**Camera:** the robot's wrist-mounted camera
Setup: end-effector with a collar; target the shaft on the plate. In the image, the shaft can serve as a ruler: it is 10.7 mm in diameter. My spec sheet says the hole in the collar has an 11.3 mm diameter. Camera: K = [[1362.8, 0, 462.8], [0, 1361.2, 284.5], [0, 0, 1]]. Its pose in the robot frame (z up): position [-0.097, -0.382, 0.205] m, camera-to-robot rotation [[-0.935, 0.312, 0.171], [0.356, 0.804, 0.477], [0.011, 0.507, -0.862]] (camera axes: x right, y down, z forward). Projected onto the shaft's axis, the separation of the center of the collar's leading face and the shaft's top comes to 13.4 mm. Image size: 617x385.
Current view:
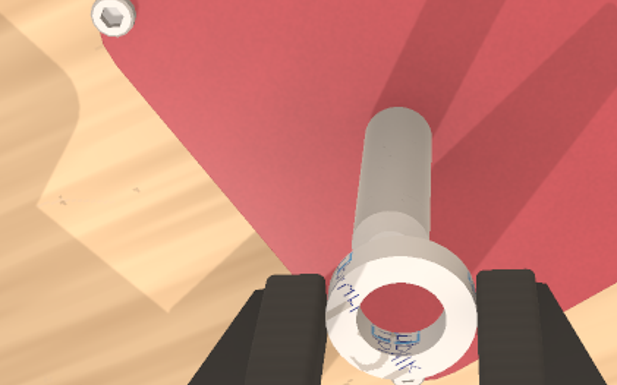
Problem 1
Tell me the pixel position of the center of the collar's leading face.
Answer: (402, 297)
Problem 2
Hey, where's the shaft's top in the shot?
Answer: (390, 252)
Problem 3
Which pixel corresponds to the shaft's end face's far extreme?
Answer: (388, 273)
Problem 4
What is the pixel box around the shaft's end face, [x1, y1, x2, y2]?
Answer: [365, 231, 414, 273]
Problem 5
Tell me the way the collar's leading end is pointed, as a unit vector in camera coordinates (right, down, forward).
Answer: [-0.01, -0.55, 0.83]
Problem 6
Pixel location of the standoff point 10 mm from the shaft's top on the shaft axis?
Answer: (387, 289)
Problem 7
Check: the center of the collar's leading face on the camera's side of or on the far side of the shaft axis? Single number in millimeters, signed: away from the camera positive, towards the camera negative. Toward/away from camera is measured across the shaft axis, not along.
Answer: -1
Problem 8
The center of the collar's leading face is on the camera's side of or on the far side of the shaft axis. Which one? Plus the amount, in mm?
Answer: 1 mm to the camera's side
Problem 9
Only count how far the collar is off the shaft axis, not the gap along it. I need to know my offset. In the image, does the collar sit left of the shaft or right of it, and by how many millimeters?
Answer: Right of it, 2 mm
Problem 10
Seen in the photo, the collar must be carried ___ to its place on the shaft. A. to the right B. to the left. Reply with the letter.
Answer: B
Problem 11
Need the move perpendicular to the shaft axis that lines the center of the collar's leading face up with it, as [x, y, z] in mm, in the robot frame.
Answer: [2.2, 0.1, 0.0]
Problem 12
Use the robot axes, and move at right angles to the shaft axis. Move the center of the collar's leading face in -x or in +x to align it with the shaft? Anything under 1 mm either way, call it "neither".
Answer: +x
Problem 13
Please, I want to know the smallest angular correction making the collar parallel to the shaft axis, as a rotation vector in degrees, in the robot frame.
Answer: [3, -1, 0]
